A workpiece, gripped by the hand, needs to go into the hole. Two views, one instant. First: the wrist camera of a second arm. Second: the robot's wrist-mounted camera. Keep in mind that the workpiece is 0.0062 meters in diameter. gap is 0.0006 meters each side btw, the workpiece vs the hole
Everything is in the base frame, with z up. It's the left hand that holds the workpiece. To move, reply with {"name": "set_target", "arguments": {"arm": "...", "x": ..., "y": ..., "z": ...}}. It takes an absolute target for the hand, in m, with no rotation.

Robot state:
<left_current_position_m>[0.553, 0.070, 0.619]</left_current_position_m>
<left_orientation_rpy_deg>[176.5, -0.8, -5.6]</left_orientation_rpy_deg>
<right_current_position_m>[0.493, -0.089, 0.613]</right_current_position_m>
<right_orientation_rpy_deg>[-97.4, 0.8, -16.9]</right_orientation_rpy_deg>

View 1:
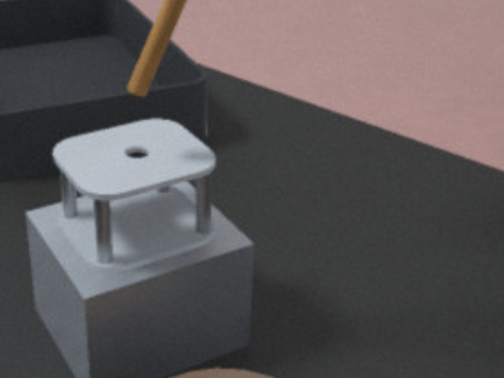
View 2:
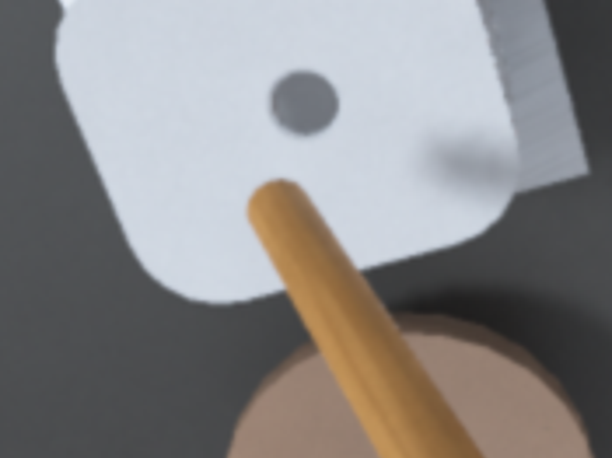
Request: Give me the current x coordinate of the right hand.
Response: 0.493 m
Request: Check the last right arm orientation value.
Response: [-97.4, 0.8, -16.9]
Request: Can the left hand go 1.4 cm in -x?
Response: {"name": "set_target", "arguments": {"arm": "left", "x": 0.539, "y": 0.070, "z": 0.619}}
